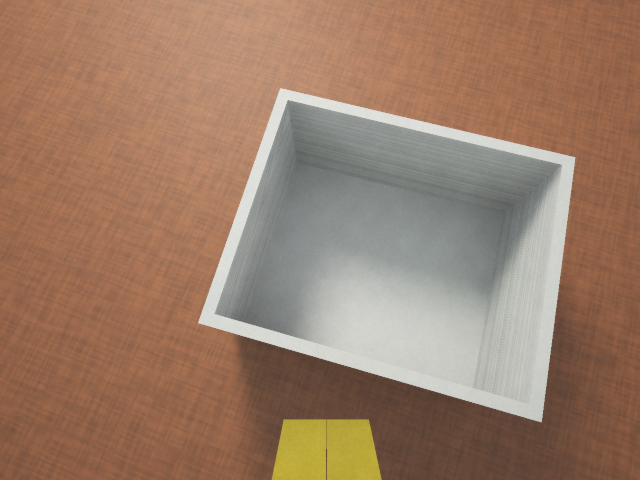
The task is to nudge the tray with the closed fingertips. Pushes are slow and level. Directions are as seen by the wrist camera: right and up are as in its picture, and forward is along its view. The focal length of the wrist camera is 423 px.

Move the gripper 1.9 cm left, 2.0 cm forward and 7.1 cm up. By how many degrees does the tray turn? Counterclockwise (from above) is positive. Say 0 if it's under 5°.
-36
